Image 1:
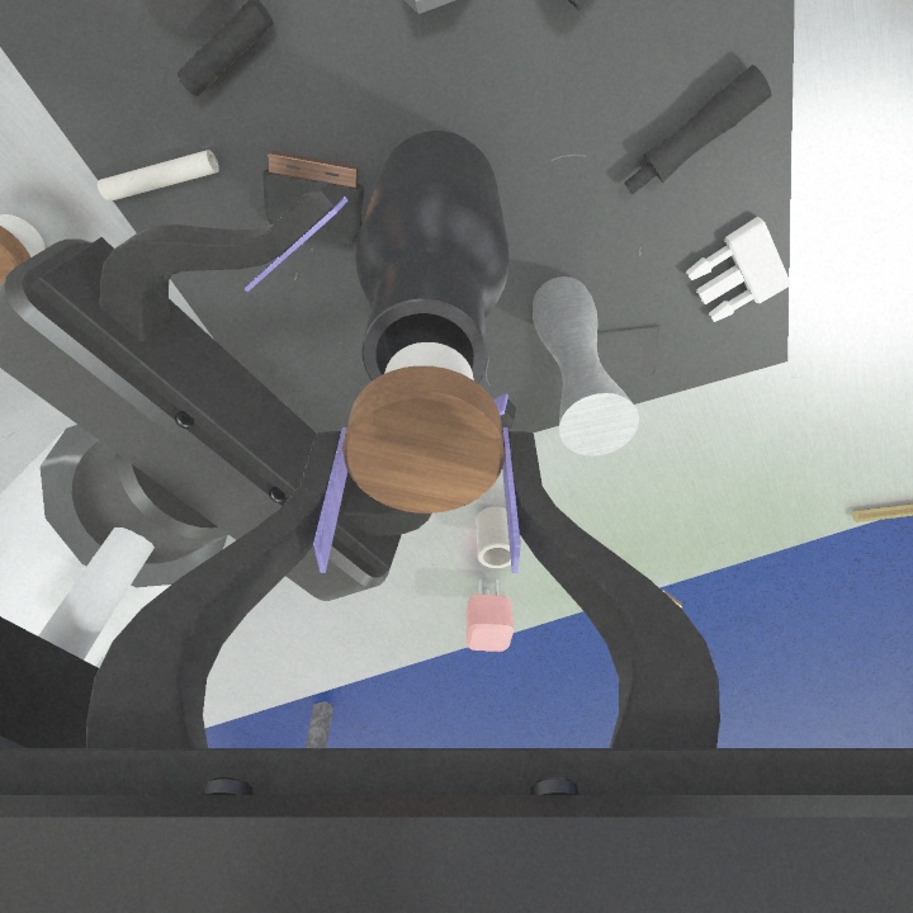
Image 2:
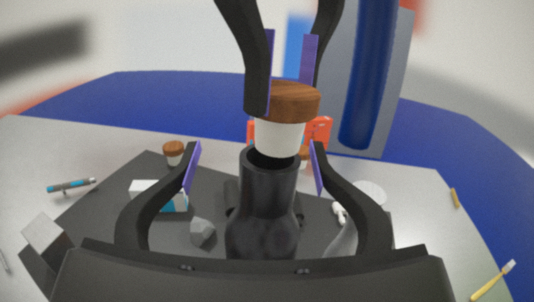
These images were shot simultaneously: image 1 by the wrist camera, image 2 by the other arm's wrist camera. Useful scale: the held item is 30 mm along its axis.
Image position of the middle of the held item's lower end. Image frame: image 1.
(429, 381)
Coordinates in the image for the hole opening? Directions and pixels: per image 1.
(424, 358)
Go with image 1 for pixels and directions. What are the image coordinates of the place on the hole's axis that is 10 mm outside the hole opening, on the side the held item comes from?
(423, 380)
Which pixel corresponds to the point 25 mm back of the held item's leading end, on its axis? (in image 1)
(424, 446)
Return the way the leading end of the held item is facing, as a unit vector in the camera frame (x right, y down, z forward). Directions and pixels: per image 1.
[0.00, -0.66, 0.75]
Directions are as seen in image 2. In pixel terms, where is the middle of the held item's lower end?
(277, 145)
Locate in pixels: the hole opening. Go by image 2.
(270, 156)
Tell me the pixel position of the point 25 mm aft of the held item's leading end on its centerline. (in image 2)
(282, 97)
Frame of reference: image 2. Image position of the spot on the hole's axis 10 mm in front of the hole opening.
(272, 138)
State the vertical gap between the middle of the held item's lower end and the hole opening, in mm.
6.6 mm
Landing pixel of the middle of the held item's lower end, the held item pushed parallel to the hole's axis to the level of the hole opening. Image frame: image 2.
(275, 157)
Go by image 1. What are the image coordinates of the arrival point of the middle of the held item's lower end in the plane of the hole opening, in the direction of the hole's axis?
(429, 367)
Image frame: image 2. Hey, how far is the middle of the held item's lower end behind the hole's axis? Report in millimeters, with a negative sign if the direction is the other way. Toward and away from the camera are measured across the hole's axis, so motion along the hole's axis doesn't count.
-0.4
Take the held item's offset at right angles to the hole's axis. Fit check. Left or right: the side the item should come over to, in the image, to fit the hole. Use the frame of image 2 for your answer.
Left
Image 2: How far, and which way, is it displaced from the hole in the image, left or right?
2.8 mm right
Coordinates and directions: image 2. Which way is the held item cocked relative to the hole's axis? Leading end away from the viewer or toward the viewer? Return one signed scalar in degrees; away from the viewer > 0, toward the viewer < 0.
0.1
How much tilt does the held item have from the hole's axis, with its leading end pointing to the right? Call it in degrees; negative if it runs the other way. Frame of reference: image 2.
-0.1
